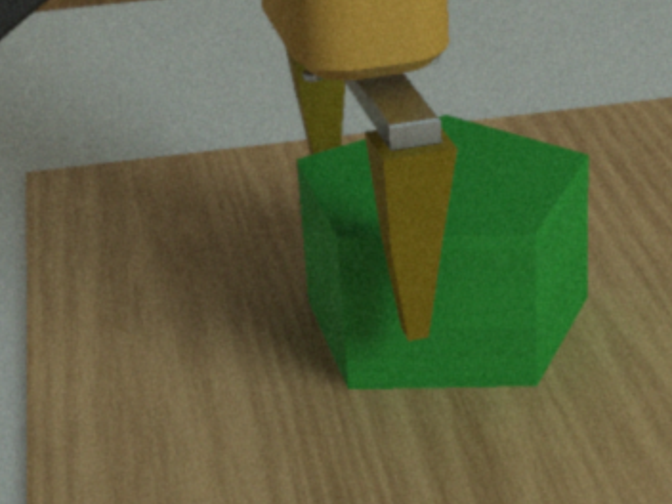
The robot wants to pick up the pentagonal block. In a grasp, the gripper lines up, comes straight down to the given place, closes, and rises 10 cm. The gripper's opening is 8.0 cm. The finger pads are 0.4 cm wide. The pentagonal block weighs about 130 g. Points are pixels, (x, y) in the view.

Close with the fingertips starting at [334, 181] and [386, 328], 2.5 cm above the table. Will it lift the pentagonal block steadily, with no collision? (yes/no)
yes
